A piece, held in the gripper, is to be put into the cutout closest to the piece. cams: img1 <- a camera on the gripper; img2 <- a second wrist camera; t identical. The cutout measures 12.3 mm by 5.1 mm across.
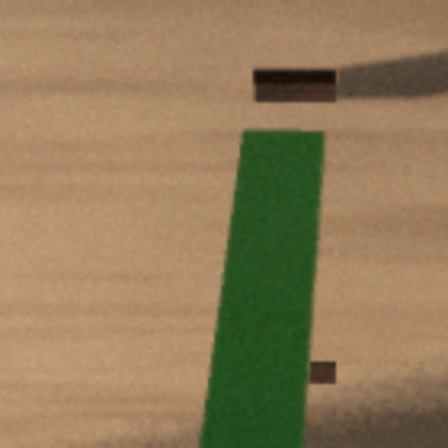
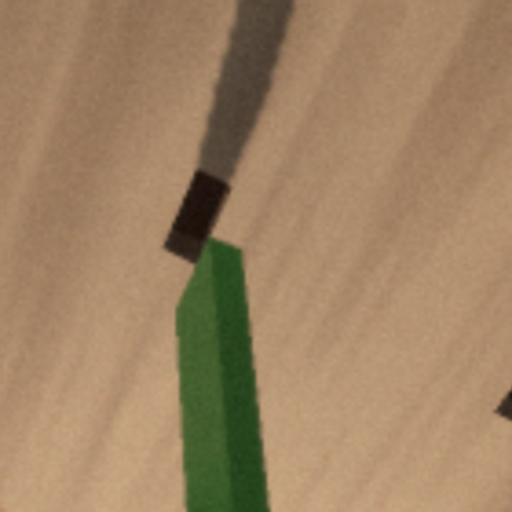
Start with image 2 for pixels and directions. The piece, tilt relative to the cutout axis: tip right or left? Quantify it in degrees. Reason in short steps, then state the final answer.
Tip at [207, 279]
30 mm back along its center line: [220, 441]
If it were straight, that would be at [180, 415]
The difference has a component of 45.0 px right
At about 9.02 px/mm, that's 45.0 / 9.02 = 5.0 mm
Its rear end leans asin(5.0 / 30) = 10° that way, so its tip points left
Answer: left, 10 degrees
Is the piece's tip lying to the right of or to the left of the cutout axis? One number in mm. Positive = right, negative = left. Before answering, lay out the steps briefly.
Tip at [207, 279], cutout at [196, 218]
Gap along the axis ≈ 10.9 mm
Pushed straight in, it lands at [216, 239]
Its miss has a component of 23.3 px right
Scale that way ≈ 7.71 px/mm
Offset = 23.3 / 7.71 = 3.0 mm
Answer: 3.0
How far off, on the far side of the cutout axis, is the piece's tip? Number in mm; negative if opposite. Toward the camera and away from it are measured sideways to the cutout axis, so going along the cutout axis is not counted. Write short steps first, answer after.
Image 2: tip at [207, 279], cutout at [196, 218]
Image 1: tip at [284, 143], cutout at [295, 86]
Let g be the gap along the axis, d the offset away from image 2's camera, and s the offset to the right in image 2
s ≈ 3.0 mm
In image 2 it looks 6.7 mm out along the axis: 0.45 g + 0.89 d - 0.02 s = 6.7
In image 1 it looks -1.1 mm across the axis (right is positive): -0.96 d + 0.27 s = -1.1
Solving: g = 11.1 mm, d = 2.0 mm
Answer: 2.0
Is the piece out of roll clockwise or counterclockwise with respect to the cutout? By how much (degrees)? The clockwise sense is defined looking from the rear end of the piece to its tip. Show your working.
Across its tip, its midline runs from [191, 273] to [223, 285]
Matched to the cutout, that would run from [191, 273] to [223, 285]
So it's rolled about 0°
Answer: 0 degrees
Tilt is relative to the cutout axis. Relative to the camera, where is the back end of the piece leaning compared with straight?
Away from the camera
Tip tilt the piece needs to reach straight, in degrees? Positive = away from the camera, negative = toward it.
+5°
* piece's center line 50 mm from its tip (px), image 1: [256, 414]
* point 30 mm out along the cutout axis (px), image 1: [290, 189]
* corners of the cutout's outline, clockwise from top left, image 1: [252, 68], [336, 68], [336, 103], [254, 103]
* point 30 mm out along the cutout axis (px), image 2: [169, 340]
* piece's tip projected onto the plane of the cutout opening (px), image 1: [286, 108]
